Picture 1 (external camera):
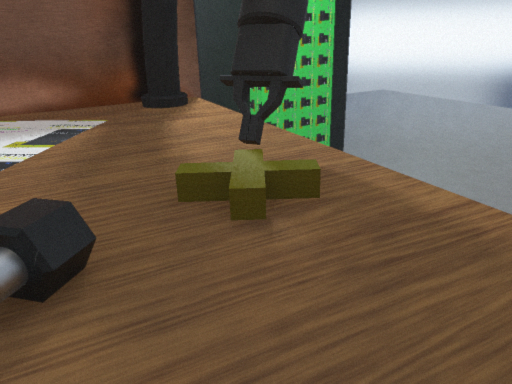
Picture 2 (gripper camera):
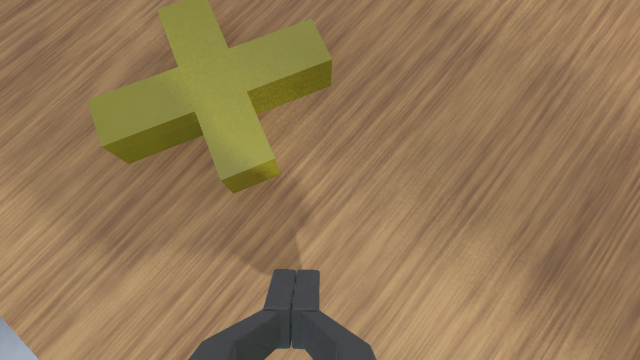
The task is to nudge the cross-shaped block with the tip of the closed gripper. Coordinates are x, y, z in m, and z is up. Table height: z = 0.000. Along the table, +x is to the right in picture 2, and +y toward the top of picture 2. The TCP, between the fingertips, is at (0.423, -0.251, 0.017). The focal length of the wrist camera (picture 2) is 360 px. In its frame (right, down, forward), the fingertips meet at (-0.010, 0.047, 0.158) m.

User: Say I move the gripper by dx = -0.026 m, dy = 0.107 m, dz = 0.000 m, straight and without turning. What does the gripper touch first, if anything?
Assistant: The cross-shaped block

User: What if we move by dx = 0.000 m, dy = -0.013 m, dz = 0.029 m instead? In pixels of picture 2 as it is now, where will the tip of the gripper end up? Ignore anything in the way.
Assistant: (290, 324)

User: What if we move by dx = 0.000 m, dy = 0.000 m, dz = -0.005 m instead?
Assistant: (297, 286)

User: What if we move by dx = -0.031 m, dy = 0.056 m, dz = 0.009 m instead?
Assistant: (229, 159)
